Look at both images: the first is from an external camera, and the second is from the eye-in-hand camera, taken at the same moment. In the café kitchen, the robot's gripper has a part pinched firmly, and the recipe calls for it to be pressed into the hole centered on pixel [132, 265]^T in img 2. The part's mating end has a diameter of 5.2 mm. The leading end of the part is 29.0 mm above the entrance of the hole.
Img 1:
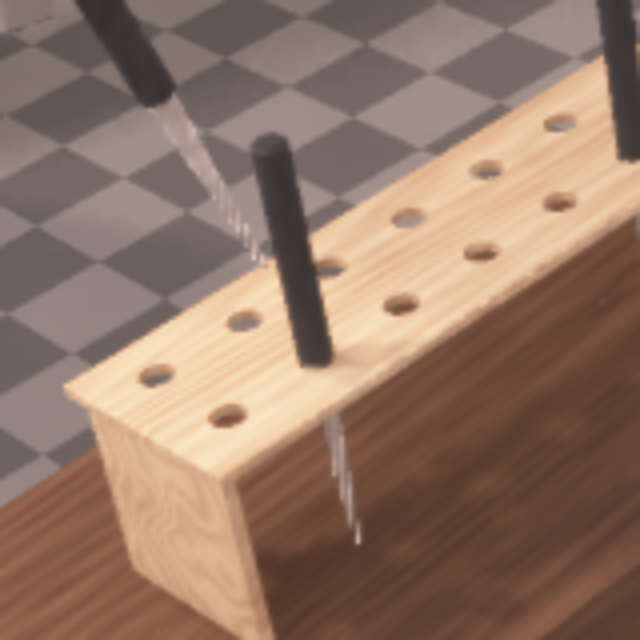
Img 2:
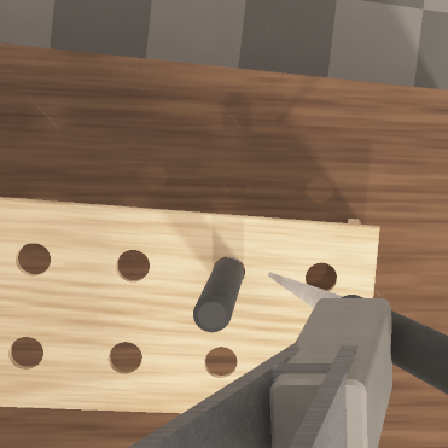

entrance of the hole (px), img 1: (401, 304)
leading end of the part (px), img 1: (264, 265)
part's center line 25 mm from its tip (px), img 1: (208, 175)
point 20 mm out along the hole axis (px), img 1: (384, 218)
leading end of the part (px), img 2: (270, 274)
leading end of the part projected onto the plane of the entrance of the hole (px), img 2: (273, 254)
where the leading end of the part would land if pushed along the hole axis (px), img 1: (294, 393)
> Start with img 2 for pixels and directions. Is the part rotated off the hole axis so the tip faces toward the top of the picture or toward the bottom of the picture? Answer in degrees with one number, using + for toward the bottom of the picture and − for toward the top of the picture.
0
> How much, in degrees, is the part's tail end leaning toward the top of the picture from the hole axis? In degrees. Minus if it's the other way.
0
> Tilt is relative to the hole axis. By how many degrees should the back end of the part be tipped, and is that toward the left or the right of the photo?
18°, toward the left.
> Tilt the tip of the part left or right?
Right
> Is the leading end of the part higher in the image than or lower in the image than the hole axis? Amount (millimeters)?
2 mm higher
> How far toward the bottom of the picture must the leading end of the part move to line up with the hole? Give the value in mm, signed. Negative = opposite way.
+2
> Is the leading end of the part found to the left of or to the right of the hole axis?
right
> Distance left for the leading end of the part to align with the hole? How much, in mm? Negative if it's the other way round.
+32
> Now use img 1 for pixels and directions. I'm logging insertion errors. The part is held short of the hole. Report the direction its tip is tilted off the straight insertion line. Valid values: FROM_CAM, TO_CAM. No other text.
FROM_CAM
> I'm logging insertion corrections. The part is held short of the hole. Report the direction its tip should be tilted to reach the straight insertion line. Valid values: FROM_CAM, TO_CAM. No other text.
TO_CAM
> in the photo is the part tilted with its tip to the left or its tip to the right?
right
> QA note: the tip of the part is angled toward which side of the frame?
Right
